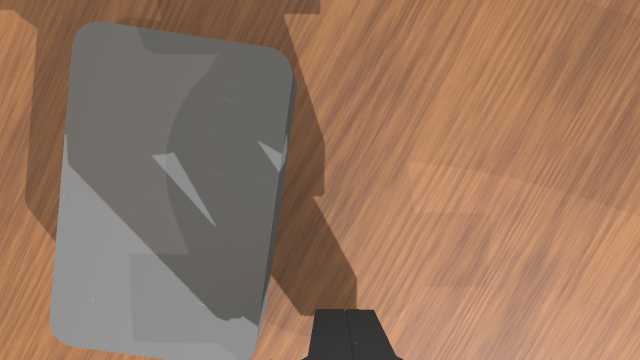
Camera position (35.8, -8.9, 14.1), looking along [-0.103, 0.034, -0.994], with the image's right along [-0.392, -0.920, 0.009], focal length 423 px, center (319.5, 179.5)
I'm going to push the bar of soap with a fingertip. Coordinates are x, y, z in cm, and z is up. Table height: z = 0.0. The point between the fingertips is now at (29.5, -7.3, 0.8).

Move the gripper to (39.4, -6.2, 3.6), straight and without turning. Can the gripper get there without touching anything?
No

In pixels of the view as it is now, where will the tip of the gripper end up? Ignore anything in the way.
(152, 39)

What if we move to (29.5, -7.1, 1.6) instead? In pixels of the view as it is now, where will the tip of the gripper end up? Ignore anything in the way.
(340, 344)

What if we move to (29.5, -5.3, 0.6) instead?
(289, 350)
